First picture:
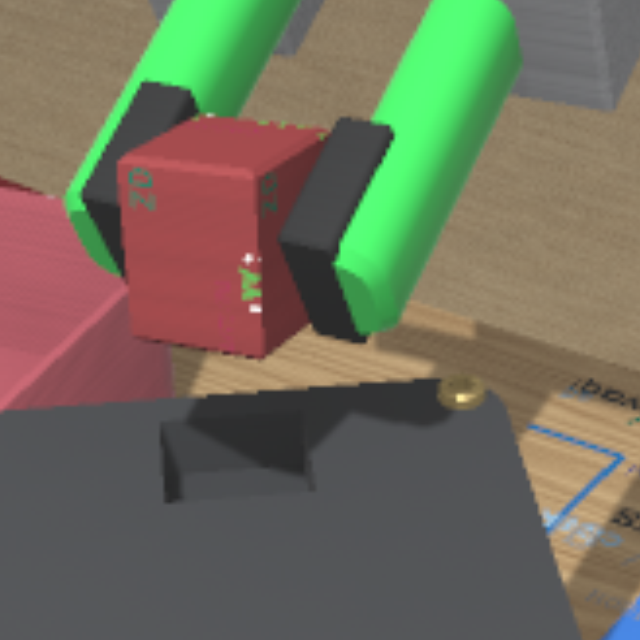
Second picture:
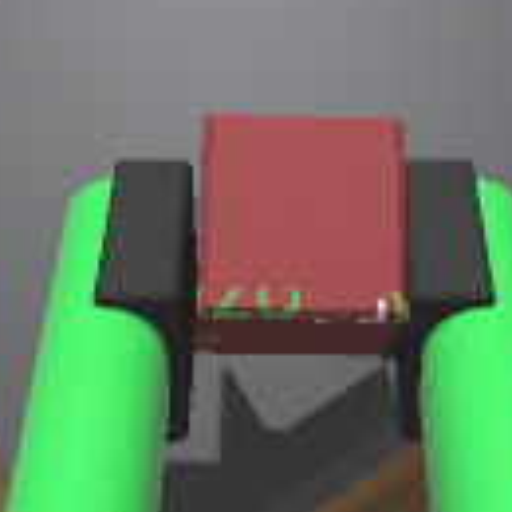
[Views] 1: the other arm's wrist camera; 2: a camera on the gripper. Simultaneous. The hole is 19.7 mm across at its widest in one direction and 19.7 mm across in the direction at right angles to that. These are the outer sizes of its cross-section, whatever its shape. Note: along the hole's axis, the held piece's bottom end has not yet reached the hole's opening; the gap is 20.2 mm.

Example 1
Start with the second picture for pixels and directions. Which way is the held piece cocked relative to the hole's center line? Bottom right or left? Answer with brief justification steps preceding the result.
Bottom at (286, 265)
20 mm back along its center line: (301, 222)
If it were straight, that would be at (285, 198)
The difference has a component of 16.2 px right
At about 10.67 px/mm, that's 16.2 / 10.67 = 1.5 mm
Its top leans asin(1.5 / 20) = 4° that way, so its bottom points left
=> left

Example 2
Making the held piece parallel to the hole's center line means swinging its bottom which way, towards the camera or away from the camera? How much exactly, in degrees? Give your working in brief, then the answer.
If it were straight, the held piece would be seen about 18° from end-on
It's seen about 12° from end-on
Its top leans 18 - 12 = 6° towards the camera, so its bottom points away from the camera
=> towards, 6°

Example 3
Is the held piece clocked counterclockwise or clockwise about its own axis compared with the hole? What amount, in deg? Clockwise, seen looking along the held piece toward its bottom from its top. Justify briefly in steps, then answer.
Across its bottom, its midline runs from (205, 263) to (365, 267)
Matched to the hole, that would run from (217, 308) to (352, 223)
So it's rolled about 33° clockwise
=> clockwise, 33°
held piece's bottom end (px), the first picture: (235, 325)
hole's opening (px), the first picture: (235, 455)
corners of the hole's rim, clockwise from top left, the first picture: (159, 421), (302, 410), (316, 491), (164, 503)
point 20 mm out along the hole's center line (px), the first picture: (228, 323)
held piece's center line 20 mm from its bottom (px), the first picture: (226, 169)
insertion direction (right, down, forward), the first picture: [0.06, 0.77, 0.64]
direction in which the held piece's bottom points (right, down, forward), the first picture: [0.06, 0.85, 0.53]
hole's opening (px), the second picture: (297, 321)
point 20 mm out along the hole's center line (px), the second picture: (297, 269)
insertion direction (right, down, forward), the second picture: [0.00, 0.48, 0.88]
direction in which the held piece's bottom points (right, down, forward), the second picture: [-0.08, 0.38, 0.92]
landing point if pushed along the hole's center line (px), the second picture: (287, 318)
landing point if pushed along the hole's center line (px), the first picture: (242, 459)
